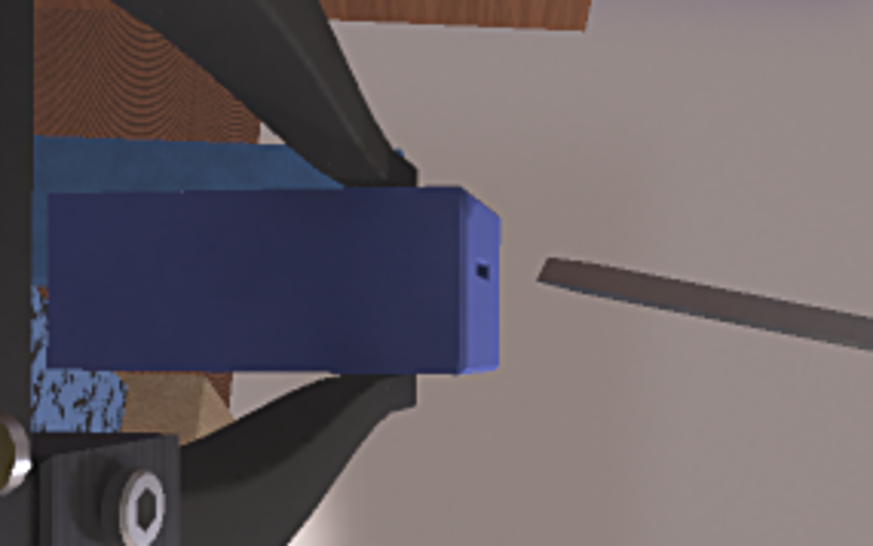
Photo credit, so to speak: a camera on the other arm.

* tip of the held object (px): (542, 268)
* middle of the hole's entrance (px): (483, 269)
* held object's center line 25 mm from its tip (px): (687, 297)
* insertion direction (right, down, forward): [-0.99, -0.01, 0.16]
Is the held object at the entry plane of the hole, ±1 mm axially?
no
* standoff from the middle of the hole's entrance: 11.2 mm
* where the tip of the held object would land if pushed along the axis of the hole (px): (478, 269)
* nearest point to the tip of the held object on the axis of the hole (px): (545, 269)
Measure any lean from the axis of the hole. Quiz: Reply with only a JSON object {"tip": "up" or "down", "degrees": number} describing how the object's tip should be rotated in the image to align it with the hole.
{"tip": "down", "degrees": 11}
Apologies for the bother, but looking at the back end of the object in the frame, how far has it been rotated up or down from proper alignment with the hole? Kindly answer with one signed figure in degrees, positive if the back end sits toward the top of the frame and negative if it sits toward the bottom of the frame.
-11°
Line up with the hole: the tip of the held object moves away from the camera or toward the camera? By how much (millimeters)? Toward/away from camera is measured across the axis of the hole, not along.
Unclear from this view: probably between 1.0 mm toward and 11.0 mm away. I'd look again from closer, or from another side.
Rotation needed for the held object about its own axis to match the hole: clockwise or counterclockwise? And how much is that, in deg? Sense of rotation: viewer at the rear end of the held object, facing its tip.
clockwise, 27 degrees
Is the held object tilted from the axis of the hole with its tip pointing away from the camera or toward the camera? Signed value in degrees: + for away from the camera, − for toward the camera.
-1
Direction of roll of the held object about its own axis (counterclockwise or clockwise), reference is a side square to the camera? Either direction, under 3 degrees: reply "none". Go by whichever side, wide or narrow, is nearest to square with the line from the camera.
counterclockwise
